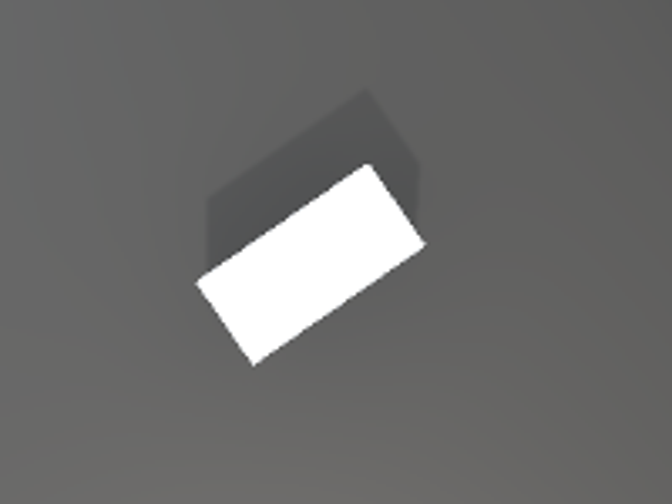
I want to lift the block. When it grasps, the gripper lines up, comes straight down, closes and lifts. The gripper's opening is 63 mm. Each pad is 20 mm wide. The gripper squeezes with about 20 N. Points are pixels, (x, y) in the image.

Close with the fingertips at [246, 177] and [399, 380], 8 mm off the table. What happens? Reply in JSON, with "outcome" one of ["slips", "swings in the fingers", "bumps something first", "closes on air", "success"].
{"outcome": "success"}
